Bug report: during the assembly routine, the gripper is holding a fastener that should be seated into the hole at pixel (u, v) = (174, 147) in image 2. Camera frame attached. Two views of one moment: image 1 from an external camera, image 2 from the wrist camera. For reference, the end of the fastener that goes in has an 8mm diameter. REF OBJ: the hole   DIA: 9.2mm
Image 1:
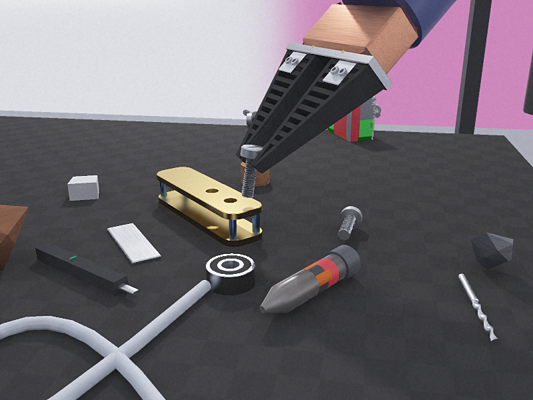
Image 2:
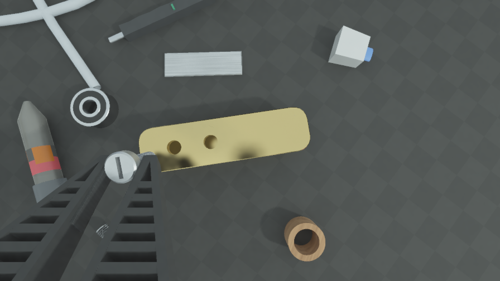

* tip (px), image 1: [247, 196]
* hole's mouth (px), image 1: [230, 200]
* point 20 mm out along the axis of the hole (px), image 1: [229, 171]
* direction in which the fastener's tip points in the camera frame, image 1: [-0.13, 0.95, 0.30]
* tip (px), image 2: [150, 157]
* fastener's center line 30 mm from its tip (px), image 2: [122, 166]
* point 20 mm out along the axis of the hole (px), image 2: [162, 145]
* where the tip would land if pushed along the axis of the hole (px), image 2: [154, 157]
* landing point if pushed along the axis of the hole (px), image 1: [247, 204]
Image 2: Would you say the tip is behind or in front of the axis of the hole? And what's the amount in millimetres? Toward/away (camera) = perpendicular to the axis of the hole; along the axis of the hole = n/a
behind, 12.2 mm
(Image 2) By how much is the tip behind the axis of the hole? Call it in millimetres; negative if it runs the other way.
12.2
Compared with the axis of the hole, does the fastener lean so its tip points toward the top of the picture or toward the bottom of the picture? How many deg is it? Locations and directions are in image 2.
up, 8.3°
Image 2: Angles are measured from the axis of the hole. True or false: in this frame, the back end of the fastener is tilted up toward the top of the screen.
False
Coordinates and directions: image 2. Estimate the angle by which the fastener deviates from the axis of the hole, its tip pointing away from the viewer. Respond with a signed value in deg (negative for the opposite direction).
0.0
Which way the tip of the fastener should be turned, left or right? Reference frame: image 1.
It should be turned to the right.
